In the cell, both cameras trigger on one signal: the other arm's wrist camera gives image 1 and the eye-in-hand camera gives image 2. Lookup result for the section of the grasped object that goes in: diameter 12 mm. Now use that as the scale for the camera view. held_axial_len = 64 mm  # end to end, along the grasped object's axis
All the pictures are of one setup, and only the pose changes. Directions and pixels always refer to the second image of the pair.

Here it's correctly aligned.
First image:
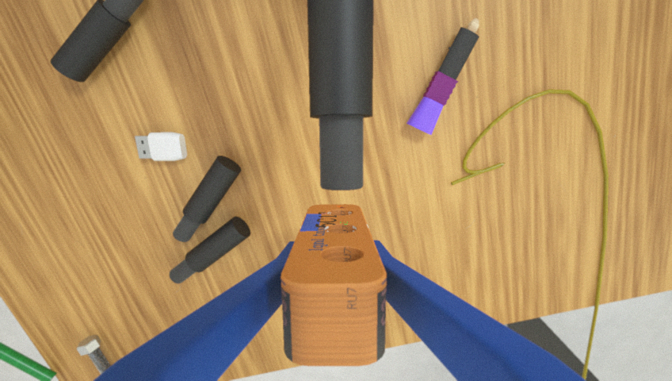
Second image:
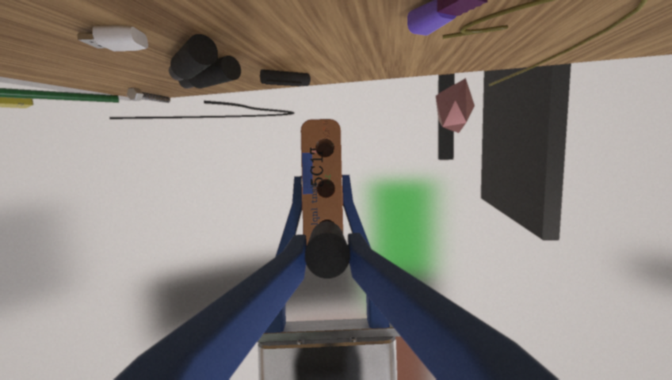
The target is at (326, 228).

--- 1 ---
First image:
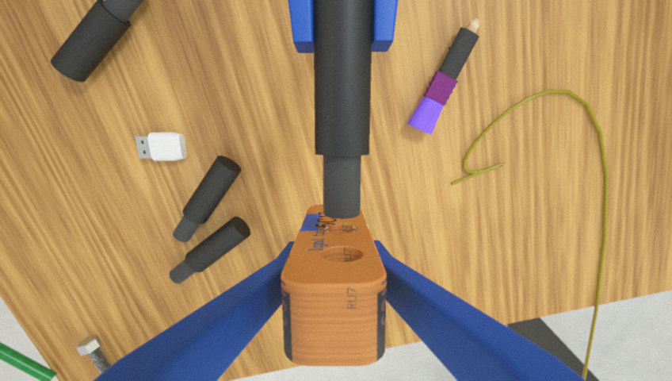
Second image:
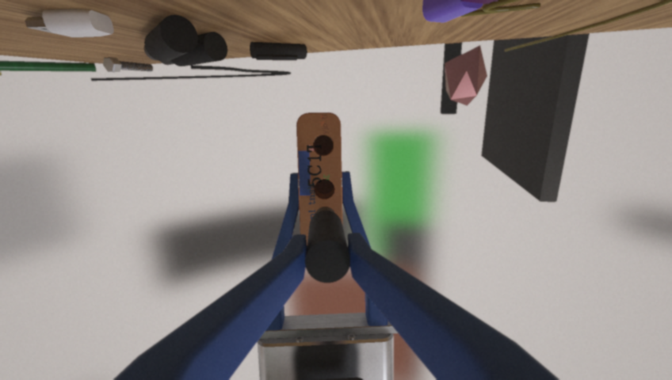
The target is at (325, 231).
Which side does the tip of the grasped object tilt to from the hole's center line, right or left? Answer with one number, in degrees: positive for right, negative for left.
-1
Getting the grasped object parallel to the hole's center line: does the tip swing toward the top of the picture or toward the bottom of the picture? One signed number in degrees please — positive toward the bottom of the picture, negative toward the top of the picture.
2
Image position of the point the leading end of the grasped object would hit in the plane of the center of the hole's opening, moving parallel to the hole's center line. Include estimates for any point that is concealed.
(325, 212)
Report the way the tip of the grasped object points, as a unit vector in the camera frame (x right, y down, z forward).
[-0.04, -0.18, 0.98]

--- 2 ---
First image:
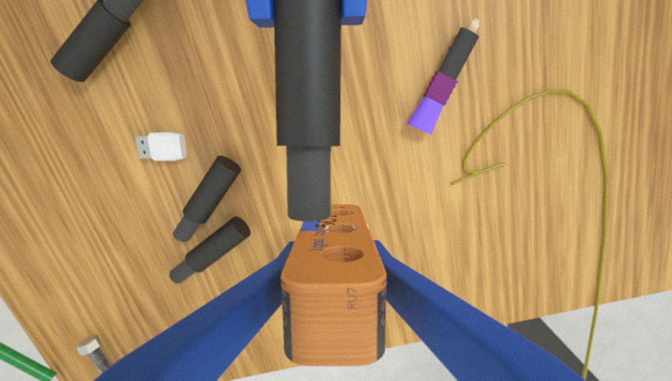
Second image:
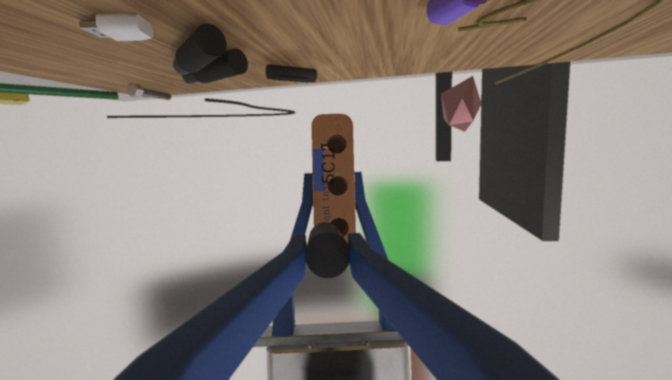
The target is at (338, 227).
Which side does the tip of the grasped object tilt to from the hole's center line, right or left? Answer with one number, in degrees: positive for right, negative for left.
-1
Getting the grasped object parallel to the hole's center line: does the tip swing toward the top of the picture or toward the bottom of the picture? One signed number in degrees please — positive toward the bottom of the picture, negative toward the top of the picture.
0
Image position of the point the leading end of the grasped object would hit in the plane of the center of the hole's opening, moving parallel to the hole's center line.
(324, 231)
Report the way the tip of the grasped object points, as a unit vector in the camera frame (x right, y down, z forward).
[-0.05, 0.03, 1.00]

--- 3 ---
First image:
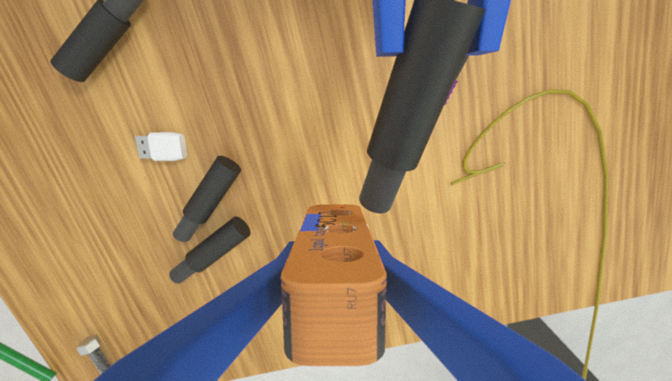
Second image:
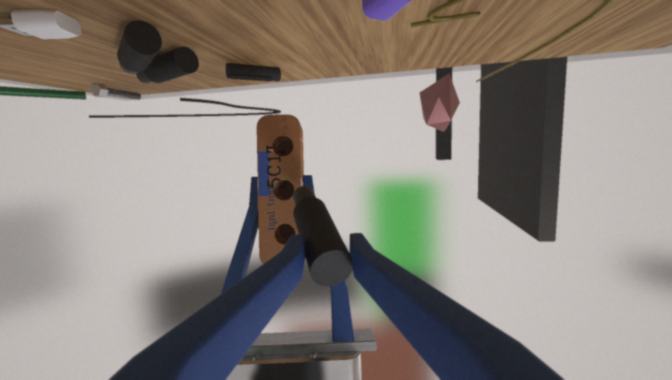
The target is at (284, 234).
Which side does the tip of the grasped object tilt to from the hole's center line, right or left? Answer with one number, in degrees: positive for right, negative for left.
-14
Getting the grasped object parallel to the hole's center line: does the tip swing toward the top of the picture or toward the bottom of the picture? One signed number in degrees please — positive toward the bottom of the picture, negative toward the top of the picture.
25
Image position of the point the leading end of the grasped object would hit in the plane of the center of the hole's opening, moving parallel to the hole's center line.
(304, 195)
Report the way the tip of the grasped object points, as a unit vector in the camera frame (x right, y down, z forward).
[-0.26, -0.42, 0.87]
